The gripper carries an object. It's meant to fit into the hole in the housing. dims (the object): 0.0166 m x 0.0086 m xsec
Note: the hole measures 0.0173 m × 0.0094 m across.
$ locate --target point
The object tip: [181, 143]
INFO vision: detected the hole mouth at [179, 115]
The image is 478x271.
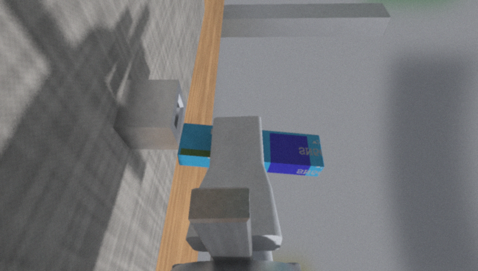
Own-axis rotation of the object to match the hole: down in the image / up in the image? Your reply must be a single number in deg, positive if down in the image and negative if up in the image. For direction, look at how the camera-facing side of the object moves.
+6
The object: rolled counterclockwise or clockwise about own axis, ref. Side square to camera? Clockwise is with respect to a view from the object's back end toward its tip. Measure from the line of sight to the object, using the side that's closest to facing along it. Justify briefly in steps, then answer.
Across its tip, its midline runs from [178, 160] to [184, 128]
Square to the camera, that would run from [179, 162] to [183, 124]
So it's rolled about 33° clockwise
So: Clockwise
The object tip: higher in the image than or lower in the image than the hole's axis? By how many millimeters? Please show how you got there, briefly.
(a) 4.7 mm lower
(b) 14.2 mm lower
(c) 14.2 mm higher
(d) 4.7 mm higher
Tip at [181, 143], hole at [179, 115]
Gap along the axis ≈ 9.4 mm
Pushed straight in, it lands at [159, 143]
Its miss has a component of 28.3 px down in the image
Scale that way ≈ 1.99 px/mm
Offset = 28.3 / 1.99 = 14.2 mm
So: b
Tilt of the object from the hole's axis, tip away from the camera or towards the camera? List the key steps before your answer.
If it were straight, the object would be seen about 76° from end-on
It's seen about 81° from end-on
Its back end leans 81 - 76 = 5° away from the camera, so its tip points towards the camera
So: Towards
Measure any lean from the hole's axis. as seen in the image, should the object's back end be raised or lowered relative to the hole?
it should be raised.
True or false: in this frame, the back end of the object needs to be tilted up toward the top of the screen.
True
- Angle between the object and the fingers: 88°
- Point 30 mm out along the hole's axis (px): [232, 115]
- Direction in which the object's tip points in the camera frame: [-0.99, -0.09, -0.06]
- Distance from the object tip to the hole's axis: 37.3 mm
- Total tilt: 7°
